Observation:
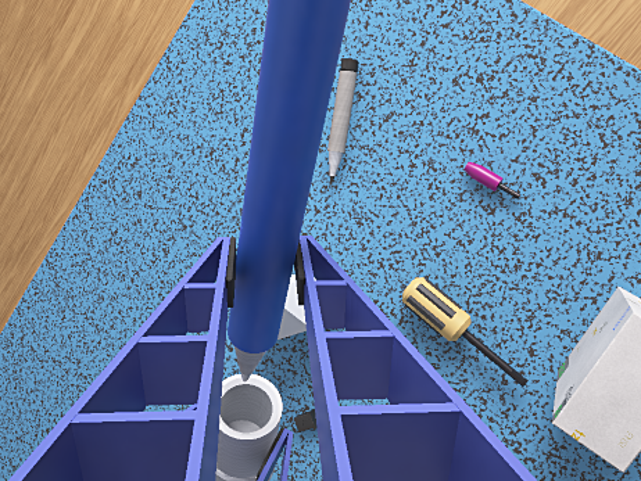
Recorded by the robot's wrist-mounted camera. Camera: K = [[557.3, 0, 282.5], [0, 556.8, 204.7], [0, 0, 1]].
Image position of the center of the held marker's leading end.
(244, 380)

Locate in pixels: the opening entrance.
(246, 405)

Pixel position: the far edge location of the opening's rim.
(248, 381)

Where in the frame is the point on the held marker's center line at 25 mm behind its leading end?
(253, 330)

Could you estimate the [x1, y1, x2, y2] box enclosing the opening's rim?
[219, 381, 273, 430]

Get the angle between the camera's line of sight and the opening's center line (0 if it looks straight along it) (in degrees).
31

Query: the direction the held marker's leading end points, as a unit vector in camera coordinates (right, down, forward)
[-0.14, 0.77, 0.62]

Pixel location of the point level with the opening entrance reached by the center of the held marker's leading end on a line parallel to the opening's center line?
(240, 415)

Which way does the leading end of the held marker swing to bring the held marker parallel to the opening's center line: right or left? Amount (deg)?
2° right

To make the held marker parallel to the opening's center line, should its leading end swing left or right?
right

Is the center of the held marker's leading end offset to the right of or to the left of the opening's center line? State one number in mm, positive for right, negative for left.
-1.5

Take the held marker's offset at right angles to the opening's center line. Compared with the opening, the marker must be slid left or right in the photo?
Right

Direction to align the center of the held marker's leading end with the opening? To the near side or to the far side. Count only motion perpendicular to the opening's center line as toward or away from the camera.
far side

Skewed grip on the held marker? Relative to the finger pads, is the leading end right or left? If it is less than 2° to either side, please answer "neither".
left

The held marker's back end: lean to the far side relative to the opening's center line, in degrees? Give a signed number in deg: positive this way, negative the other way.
0

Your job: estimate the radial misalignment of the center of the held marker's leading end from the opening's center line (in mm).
4.5
